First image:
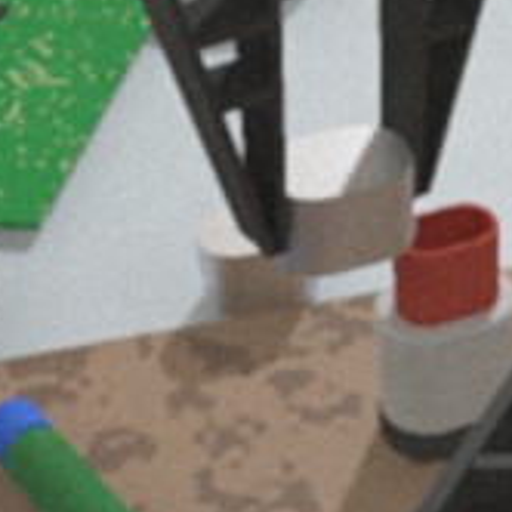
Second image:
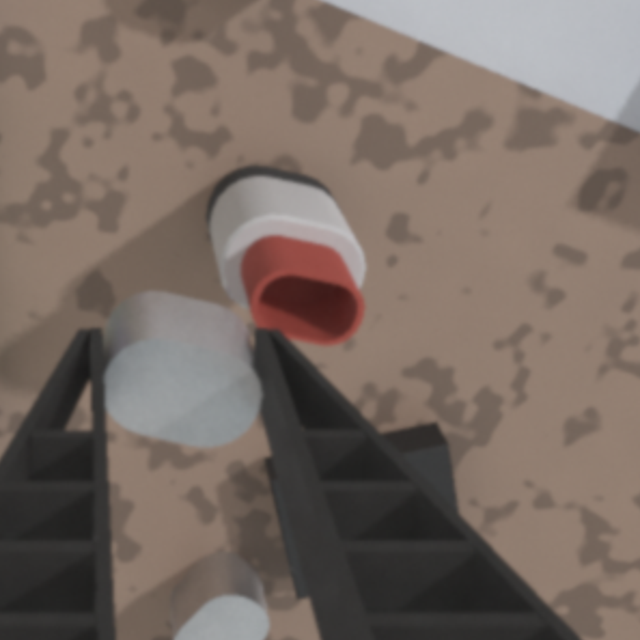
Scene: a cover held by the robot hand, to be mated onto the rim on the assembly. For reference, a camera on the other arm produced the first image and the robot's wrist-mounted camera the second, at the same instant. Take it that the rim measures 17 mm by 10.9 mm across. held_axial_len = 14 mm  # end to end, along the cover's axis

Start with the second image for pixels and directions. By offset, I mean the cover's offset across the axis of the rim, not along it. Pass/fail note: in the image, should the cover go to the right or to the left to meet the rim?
To the right

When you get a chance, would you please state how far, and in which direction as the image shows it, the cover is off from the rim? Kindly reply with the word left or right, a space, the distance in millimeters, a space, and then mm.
left 19.5 mm

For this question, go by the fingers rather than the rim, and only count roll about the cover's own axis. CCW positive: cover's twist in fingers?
-14°

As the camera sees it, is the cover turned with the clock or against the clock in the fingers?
with

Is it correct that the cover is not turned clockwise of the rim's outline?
No

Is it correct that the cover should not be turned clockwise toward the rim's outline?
Yes

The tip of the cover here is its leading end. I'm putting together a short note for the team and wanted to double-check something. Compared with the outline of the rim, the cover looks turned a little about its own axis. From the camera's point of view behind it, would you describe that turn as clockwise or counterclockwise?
Clockwise
